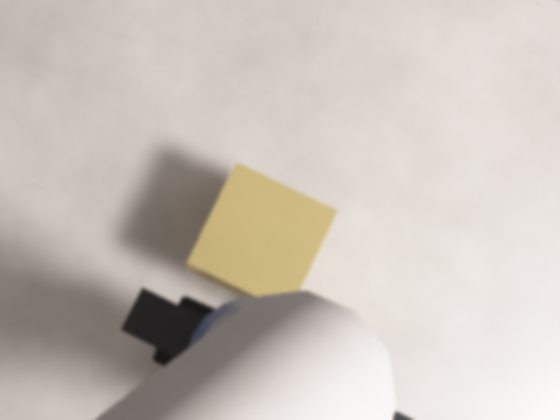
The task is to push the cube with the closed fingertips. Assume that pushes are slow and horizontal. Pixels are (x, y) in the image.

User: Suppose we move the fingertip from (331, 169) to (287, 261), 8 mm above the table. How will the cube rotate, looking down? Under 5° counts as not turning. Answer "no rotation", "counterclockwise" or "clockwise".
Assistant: clockwise
